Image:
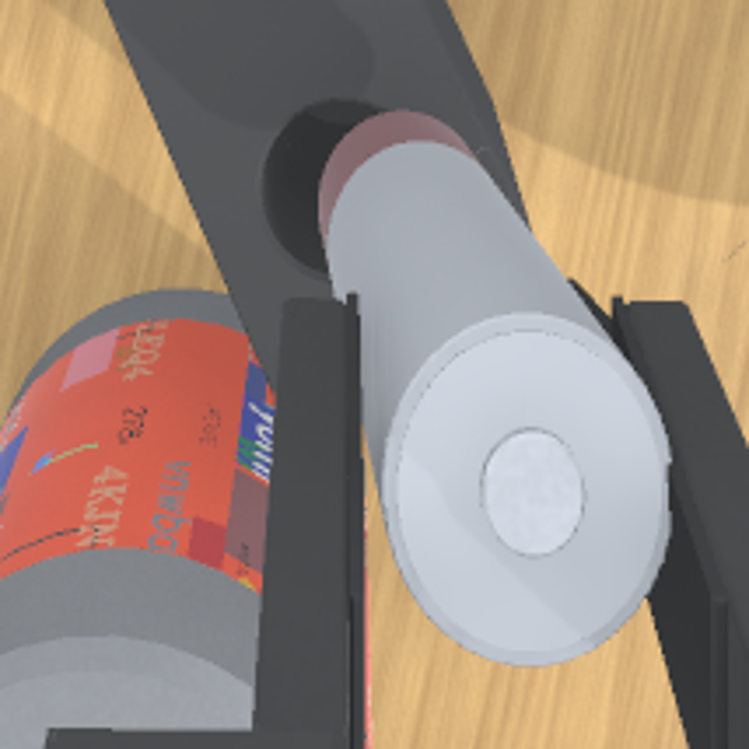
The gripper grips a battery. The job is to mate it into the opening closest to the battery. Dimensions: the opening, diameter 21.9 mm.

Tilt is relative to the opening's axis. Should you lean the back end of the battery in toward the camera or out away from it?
away
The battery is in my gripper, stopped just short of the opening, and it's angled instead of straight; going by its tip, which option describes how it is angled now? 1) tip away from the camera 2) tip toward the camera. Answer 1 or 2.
1
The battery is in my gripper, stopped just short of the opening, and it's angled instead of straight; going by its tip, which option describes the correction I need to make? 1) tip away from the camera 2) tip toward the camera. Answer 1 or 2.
2
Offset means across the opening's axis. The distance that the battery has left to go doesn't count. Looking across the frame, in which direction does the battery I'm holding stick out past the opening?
To the right.
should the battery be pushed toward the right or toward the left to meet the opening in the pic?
toward the left
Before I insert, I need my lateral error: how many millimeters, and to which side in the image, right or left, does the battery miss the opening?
7 mm, right
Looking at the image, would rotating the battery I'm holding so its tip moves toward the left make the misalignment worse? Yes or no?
Yes
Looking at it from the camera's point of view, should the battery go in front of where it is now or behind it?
behind
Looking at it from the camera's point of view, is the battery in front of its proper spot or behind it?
front
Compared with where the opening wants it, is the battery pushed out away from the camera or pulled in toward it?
Pulled in
